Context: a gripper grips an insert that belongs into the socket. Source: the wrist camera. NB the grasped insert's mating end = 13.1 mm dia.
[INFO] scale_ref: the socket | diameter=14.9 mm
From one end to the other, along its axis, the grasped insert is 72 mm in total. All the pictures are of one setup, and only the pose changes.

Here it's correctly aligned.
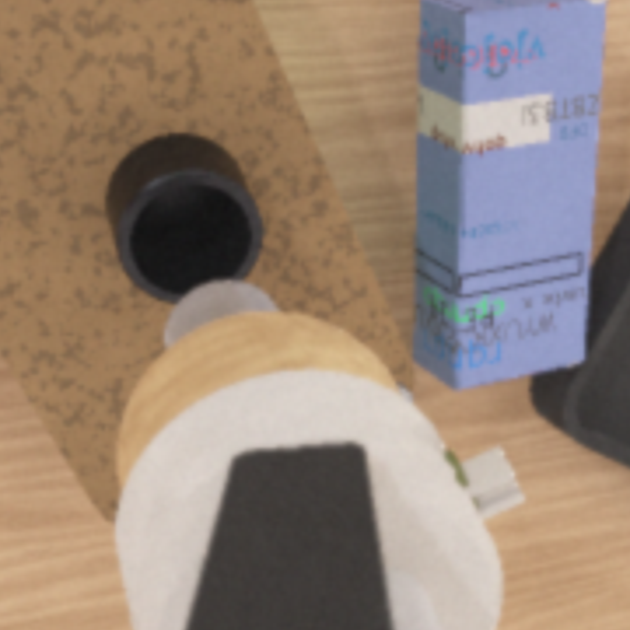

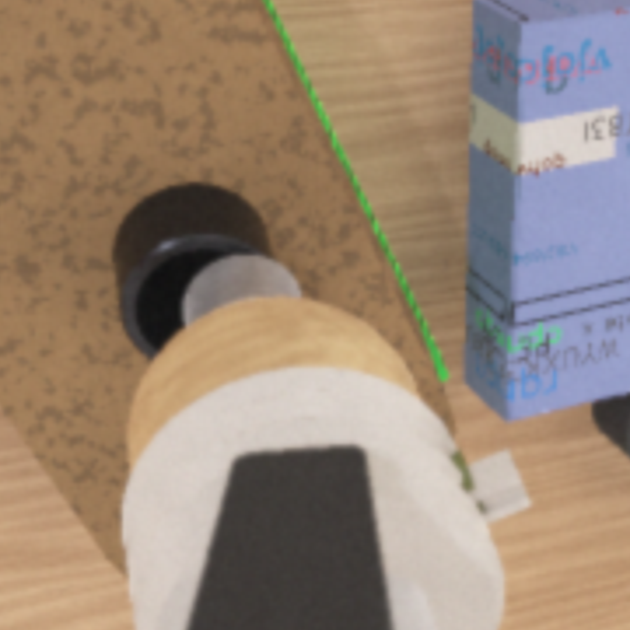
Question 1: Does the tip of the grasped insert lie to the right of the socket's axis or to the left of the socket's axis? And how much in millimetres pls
Right, 4.3 mm
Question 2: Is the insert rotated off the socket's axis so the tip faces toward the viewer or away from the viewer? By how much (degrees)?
Away, 1°
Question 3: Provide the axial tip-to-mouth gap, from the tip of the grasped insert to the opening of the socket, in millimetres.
0.9 mm

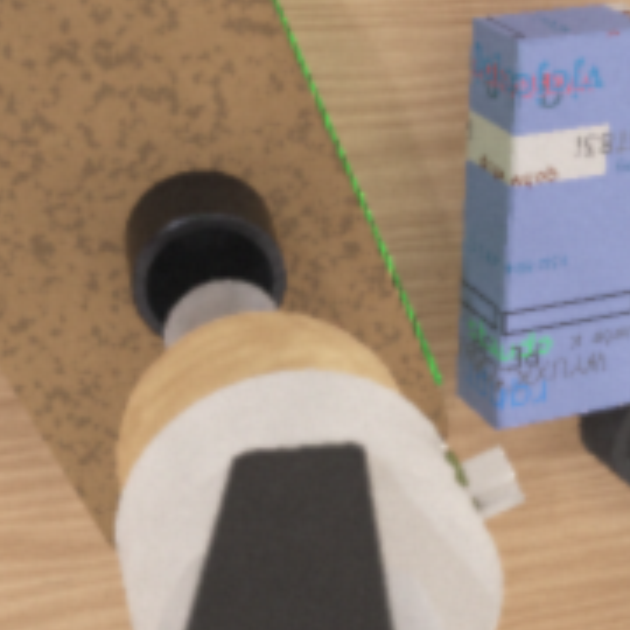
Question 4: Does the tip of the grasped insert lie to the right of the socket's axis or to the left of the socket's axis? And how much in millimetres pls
Right, 0.4 mm
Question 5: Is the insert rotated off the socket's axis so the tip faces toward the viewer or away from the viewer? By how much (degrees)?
Away, 1°
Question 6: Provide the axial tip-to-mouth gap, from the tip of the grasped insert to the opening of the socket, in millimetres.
10.0 mm

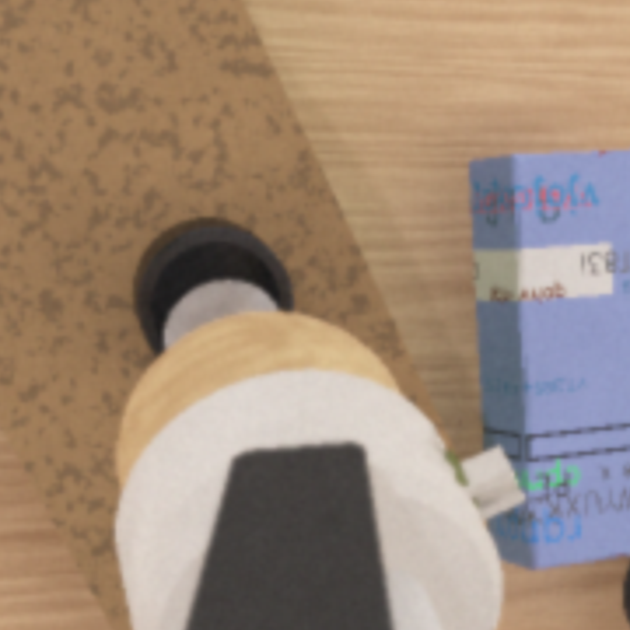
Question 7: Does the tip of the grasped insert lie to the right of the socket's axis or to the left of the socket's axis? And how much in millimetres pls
0.0 mm
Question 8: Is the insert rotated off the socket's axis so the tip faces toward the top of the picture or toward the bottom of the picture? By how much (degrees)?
Up, 20°
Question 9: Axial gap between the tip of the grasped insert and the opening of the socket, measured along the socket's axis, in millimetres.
Hard to tell when looking along the axis: about 1 to 22 mm. A look from the side would help.
